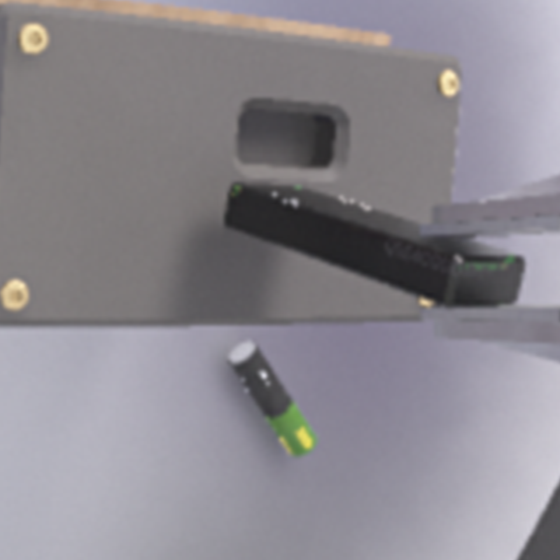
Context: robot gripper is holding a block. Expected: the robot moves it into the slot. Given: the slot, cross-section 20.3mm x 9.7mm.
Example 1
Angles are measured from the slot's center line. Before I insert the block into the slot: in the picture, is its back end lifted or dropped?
Dropped
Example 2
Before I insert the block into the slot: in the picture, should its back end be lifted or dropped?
Lifted
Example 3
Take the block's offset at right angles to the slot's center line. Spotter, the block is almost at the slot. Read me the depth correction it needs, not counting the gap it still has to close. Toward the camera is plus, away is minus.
-6.3 mm
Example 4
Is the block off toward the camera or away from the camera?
toward the camera
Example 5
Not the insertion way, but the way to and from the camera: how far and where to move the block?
6.3 mm farther from the camera
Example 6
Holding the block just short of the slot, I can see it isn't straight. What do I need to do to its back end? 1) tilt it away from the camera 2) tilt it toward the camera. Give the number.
2
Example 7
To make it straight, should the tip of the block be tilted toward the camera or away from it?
The tip should be tilted 12° away from the camera.
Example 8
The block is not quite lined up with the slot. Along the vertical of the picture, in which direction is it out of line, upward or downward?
Downward
